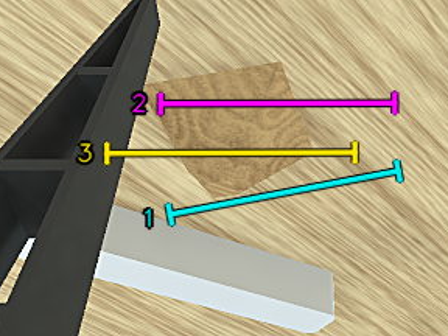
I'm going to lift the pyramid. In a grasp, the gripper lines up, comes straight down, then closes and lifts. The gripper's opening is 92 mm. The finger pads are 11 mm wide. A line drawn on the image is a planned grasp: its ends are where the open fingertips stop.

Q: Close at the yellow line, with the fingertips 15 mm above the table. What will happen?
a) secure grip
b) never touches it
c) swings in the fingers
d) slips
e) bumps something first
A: d
